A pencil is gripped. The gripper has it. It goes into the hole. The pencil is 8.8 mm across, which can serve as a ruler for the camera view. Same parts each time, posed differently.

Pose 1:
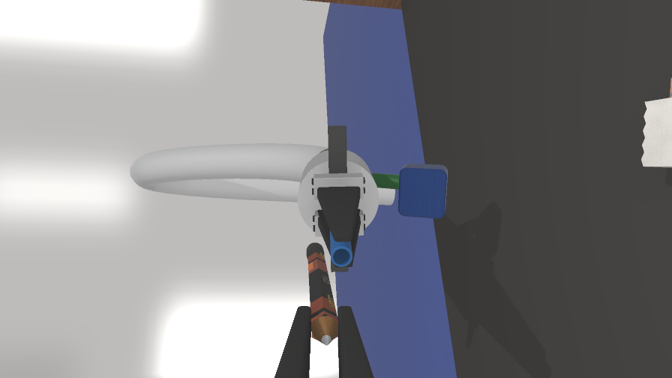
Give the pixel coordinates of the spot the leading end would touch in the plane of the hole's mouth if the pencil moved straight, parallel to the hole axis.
(316, 233)

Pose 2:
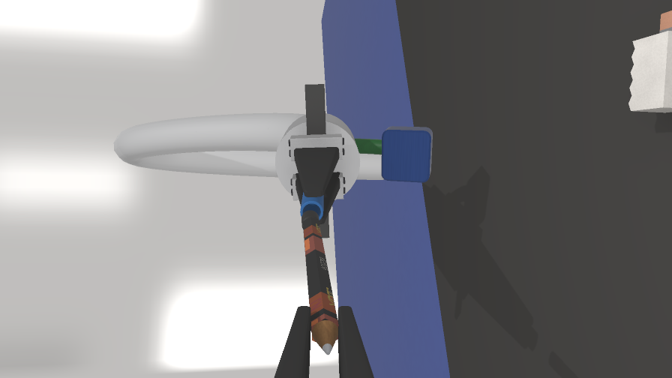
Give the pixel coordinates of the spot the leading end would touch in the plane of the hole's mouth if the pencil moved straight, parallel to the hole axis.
(311, 207)

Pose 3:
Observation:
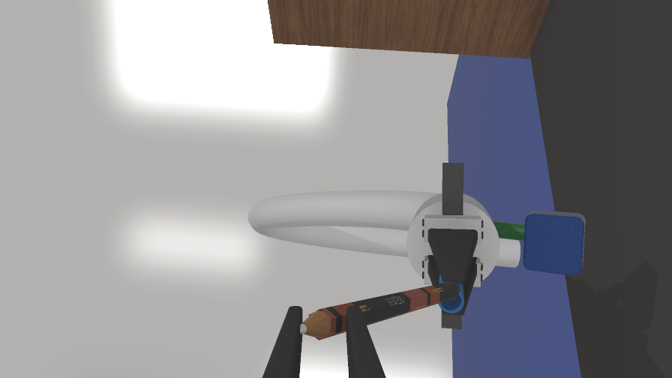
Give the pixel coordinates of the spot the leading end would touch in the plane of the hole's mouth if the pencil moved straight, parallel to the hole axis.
(450, 288)

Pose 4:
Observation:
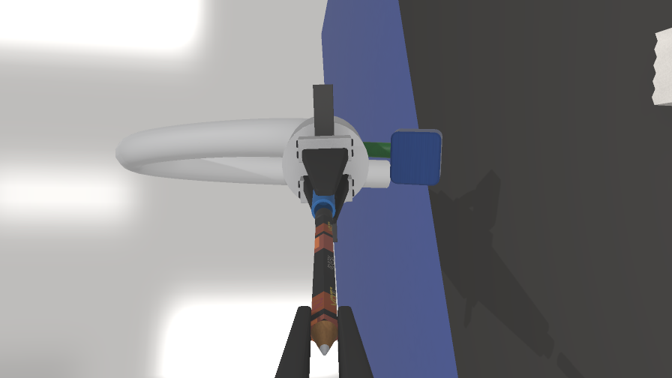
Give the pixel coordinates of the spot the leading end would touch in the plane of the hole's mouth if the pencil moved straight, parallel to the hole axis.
(323, 210)

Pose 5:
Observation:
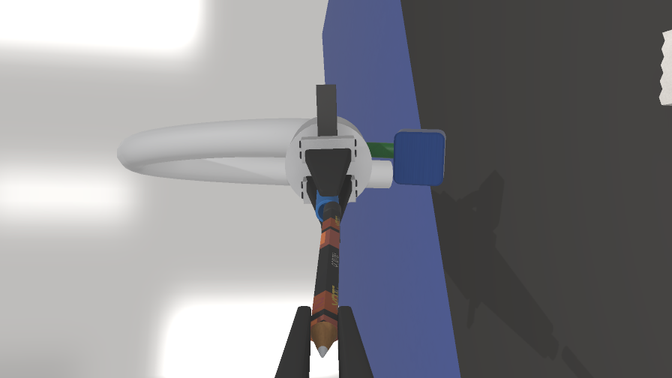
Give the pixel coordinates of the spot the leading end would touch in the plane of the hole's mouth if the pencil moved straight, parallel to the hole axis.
(332, 205)

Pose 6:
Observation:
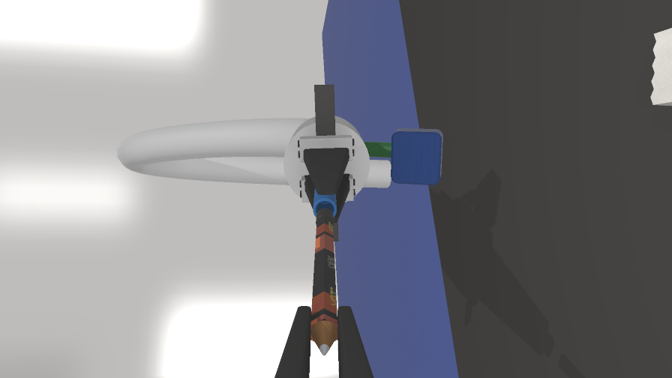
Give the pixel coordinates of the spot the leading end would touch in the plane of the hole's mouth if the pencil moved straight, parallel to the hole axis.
(324, 210)

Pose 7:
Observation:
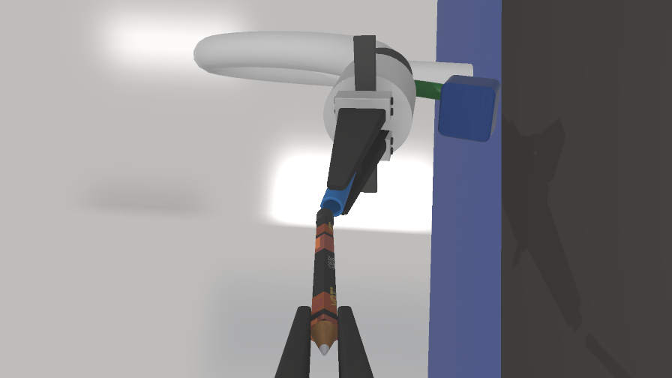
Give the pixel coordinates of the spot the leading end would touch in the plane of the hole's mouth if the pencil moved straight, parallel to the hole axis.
(330, 202)
